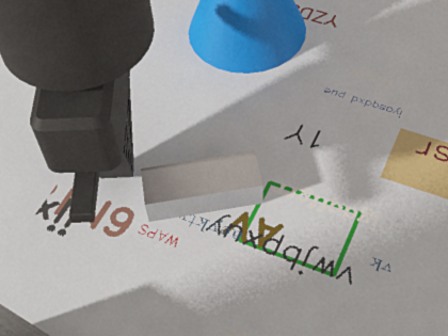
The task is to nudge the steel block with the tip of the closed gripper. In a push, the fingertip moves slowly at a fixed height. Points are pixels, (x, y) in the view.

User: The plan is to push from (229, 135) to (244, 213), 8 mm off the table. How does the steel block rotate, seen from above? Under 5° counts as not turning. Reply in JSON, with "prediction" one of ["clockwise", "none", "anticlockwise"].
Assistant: {"prediction": "clockwise"}
